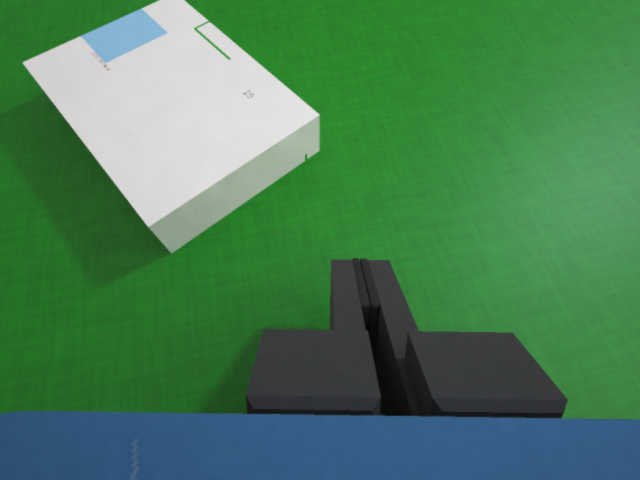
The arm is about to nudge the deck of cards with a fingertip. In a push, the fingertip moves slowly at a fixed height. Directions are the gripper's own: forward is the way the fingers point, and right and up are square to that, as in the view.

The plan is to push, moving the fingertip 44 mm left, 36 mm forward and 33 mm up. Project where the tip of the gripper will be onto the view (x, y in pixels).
(217, 150)

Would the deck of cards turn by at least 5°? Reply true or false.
false
